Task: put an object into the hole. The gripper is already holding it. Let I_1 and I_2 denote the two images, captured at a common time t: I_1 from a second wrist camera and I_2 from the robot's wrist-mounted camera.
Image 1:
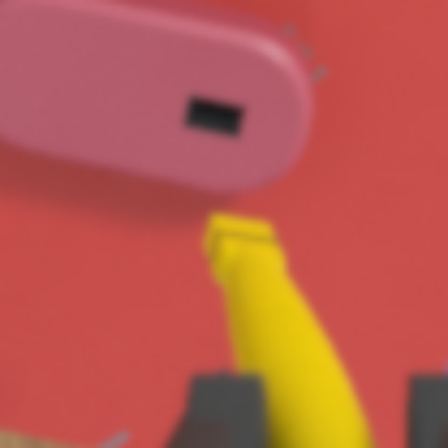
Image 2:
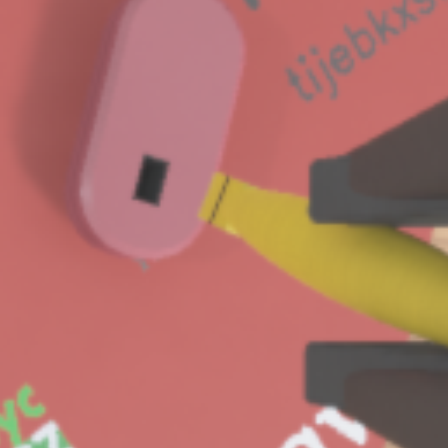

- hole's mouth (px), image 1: (214, 116)
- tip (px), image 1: (236, 232)
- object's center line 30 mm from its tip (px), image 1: (292, 380)
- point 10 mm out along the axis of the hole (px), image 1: (207, 146)
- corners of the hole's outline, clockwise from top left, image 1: (191, 96), (243, 108), (237, 136), (184, 125)
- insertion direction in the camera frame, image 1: [0.00, -0.40, 0.92]
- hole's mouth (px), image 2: (151, 180)
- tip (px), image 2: (217, 198)
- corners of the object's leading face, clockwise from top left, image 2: (214, 171), (237, 180), (220, 225), (196, 216)
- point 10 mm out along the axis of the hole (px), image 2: (177, 175)
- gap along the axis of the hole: 28.6 mm
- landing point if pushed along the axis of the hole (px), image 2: (135, 207)
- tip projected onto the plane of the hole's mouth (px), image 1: (249, 136)
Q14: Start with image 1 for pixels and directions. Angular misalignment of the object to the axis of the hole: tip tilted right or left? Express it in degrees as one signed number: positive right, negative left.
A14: -13
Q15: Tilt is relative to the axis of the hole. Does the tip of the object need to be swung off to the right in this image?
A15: Yes.
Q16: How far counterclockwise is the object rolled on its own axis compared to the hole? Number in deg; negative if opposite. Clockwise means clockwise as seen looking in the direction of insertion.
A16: -3
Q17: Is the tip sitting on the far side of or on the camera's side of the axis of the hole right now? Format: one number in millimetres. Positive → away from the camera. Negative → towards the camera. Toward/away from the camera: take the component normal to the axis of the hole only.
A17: 1.7
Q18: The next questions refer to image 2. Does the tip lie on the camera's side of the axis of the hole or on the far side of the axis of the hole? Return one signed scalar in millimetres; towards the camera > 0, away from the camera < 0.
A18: 3.3
